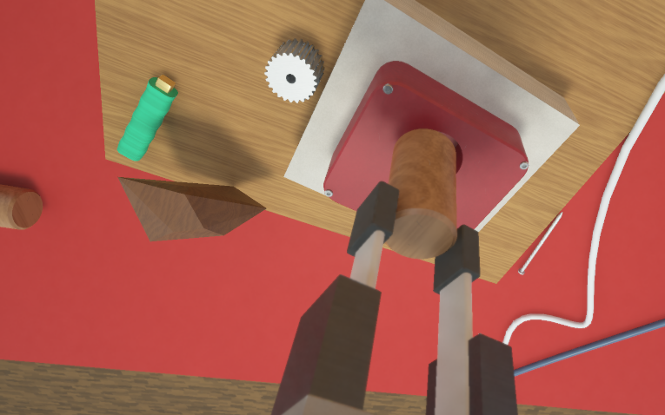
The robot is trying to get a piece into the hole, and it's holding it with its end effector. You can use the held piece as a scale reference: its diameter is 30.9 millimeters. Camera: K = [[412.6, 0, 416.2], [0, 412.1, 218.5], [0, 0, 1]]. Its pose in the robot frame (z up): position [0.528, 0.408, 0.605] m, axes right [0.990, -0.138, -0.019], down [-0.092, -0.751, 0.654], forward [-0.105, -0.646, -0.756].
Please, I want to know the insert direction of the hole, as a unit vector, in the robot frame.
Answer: [0.00, 0.00, -1.00]
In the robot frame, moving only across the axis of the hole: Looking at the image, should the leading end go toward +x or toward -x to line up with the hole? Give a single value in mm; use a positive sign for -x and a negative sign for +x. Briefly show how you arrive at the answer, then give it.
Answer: Move to the right ≈ 3.5 mm, along [0.99, -0.12, 0.00]
Move away from the viewer ≈ 9.0 mm, along [-0.12, -0.99, 0.00]
x: 3.5 × 0.99 + 9.0 × -0.12 = 2.4 mm
Answer: -2.4
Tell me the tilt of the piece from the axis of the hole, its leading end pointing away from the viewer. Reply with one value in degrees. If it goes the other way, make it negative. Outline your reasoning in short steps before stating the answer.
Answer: If it were straight, the piece would be seen about 32° from end-on
It's seen about 38° from end-on
Its tail end leans 38 - 32 = 6° away from the viewer, so its leading end points toward the viewer
Answer: -6
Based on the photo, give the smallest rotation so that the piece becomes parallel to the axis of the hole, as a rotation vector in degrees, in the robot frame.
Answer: [-6, 3, 0]
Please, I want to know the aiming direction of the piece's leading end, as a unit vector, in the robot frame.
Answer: [0.05, 0.10, -0.99]
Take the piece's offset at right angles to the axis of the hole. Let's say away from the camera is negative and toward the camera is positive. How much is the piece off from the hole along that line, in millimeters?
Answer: +9.0 mm
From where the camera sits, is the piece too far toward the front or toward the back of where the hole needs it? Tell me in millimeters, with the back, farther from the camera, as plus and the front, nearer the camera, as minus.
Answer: -9.0 mm
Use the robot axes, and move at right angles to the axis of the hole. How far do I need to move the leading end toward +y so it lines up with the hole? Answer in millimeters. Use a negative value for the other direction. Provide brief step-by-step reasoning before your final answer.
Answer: Move to the right ≈ 3.5 mm, along [0.99, -0.12, 0.00]
Move away from the viewer ≈ 9.0 mm, along [-0.12, -0.99, 0.00]
y: 3.5 × -0.12 + 9.0 × -0.99 = -9.3 mm
Answer: -9.3
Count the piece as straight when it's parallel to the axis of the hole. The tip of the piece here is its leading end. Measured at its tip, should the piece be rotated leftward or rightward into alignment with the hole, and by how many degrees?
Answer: Leftward, 2°
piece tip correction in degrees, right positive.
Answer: -2
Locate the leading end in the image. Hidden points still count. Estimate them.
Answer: [424, 153]
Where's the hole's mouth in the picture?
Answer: [431, 159]
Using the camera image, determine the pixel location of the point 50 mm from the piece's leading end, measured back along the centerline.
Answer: [419, 228]
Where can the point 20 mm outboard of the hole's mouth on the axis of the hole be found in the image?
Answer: [431, 181]
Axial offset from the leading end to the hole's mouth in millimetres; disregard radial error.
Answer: 8.7 mm
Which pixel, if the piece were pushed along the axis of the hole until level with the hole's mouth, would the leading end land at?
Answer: [424, 144]
